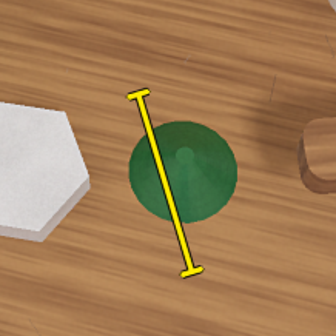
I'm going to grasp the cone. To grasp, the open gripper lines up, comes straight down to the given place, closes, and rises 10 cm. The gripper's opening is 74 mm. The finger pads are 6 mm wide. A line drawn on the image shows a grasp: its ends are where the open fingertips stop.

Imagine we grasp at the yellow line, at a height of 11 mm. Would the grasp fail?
Yes.
